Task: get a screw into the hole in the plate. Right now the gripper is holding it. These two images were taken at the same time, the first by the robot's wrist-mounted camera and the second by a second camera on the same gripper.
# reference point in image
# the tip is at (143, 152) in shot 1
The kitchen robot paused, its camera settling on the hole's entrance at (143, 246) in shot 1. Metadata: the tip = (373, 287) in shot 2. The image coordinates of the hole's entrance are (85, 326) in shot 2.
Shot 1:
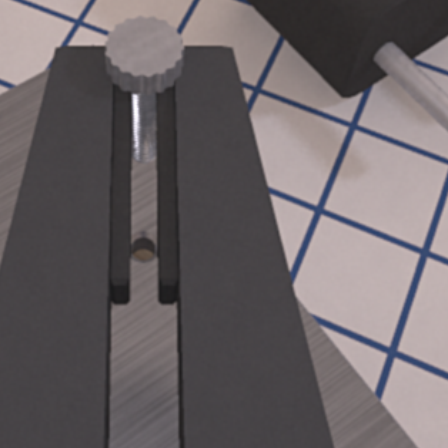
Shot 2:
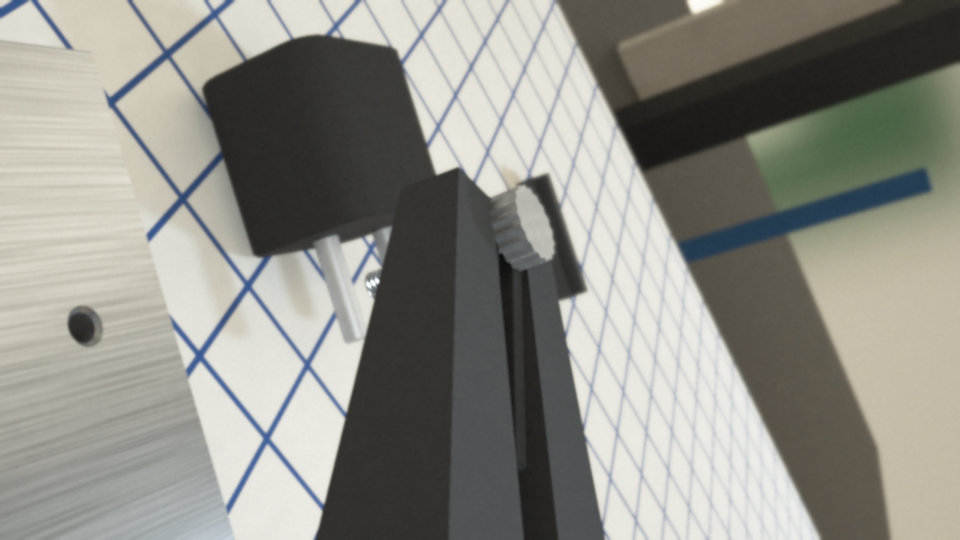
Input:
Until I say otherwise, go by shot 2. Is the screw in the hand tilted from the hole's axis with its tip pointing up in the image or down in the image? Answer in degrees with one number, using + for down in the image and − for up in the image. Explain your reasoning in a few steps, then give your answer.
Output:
Tip at (373, 287)
10 mm back along its center line: (461, 251)
If it were straight, that would be at (461, 257)
The difference has a component of 5.3 px up in the image
At about 10.92 px/mm, that's 5.3 / 10.92 = 0.5 mm
Its back end leans asin(0.5 / 10) = 3° that way, so its tip points down in the image
Answer: 3
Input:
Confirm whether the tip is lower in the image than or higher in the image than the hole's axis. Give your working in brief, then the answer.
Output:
Tip at (373, 287), hole at (85, 326)
Gap along the axis ≈ 43.1 mm
Pushed straight in, it lands at (71, 387)
Its miss has a component of 52.9 px down in the image
Scale that way ≈ 8.53 px/mm
Offset = 52.9 / 8.53 = 6.2 mm
Answer: lower
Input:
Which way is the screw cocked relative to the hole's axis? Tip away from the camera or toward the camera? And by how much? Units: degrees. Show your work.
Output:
Tip at (373, 287)
10 mm back along its center line: (461, 251)
If it were straight, that would be at (461, 257)
The difference has a component of 2.2 px away from the camera
At about 4.93 px/mm, that's 2.2 / 4.93 = 0.4 mm
Its back end leans asin(0.4 / 10) = 2° that way, so its tip points toward the camera
Answer: toward, 2°
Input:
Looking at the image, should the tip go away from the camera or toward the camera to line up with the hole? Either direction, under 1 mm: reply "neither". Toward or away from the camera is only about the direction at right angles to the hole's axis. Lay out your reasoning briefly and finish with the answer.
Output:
Shot 2: tip at (373, 287), hole at (85, 326)
Shot 1: tip at (143, 152), hole at (143, 246)
Let g be the gap along the axis, d the offset away from shot 2's camera, and s the offset downward in shot 2
s ≈ 6.2 mm
In shot 2 it looks 25.0 mm out along the axis: 0.67 g + 0.74 d - 0.03 s = 25.0
In shot 1 it looks 0.1 mm across the axis (right is positive): 0.77 d + 0.64 s = 0.1
Solving: g = 43.1 mm, d = -5.0 mm
Answer: away
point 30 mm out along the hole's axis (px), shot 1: (143, 148)
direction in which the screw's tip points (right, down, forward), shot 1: [0.00, 0.59, 0.81]
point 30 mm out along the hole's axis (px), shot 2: (277, 255)
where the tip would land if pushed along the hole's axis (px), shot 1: (143, 297)
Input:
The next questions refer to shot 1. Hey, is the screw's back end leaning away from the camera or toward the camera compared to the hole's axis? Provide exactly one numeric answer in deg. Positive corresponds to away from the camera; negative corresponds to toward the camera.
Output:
4
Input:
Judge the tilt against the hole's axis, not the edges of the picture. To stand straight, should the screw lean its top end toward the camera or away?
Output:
toward
